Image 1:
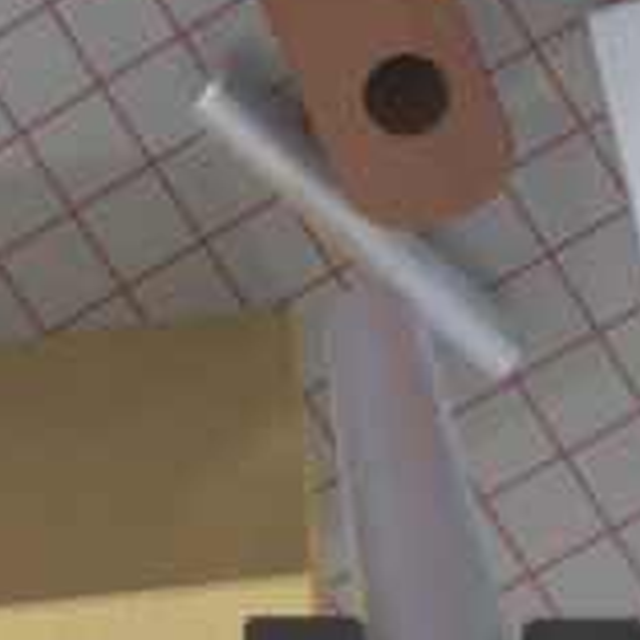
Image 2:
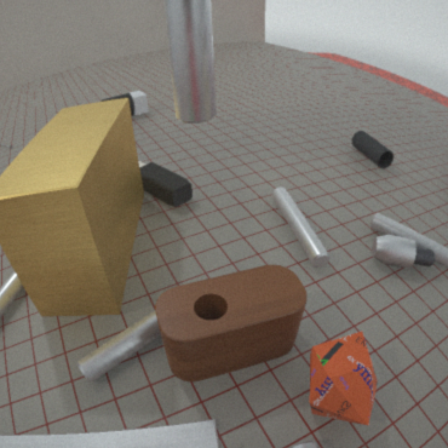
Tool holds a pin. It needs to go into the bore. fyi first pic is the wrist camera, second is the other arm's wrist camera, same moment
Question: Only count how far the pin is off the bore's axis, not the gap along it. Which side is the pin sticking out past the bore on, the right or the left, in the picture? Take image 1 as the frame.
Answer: left
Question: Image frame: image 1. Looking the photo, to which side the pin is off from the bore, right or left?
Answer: Left
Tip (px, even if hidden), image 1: (375, 328)
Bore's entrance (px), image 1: (406, 95)
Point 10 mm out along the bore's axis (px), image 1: (415, 121)
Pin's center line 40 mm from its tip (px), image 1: (429, 614)
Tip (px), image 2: (196, 118)
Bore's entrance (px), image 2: (210, 306)
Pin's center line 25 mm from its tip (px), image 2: (188, 18)
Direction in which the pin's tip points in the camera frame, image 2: [0.05, 0.66, 0.75]
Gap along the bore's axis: 60.4 mm
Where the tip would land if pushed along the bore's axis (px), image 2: (206, 285)
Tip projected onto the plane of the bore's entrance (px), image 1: (334, 113)
